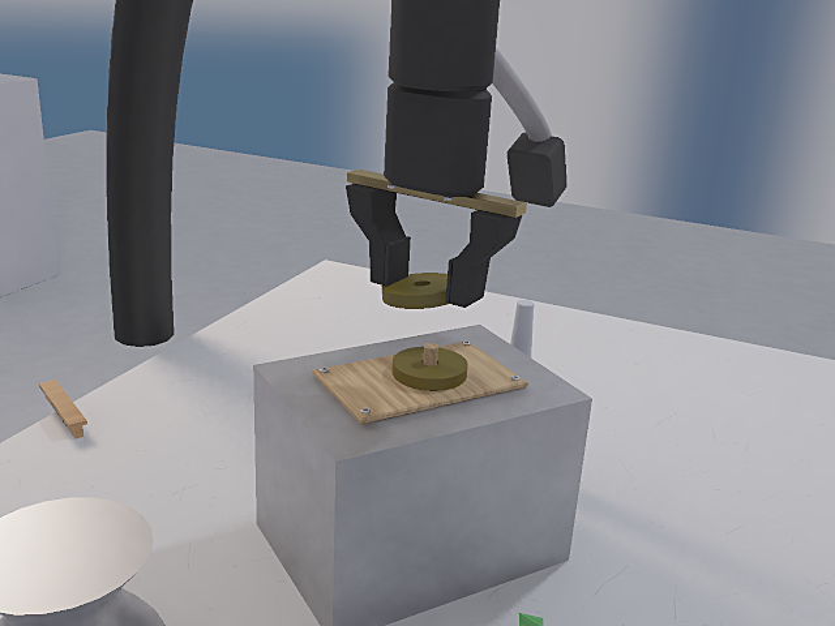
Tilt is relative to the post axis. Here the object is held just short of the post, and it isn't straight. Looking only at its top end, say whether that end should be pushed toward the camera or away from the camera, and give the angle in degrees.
Toward the camera, 4°
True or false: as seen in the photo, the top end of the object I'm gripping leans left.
True
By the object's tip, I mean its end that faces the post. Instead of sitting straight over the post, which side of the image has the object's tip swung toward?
Right
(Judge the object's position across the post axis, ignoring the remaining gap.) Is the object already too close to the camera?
Yes
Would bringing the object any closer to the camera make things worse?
Yes
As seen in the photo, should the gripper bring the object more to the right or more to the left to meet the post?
It should bring it more to the right.
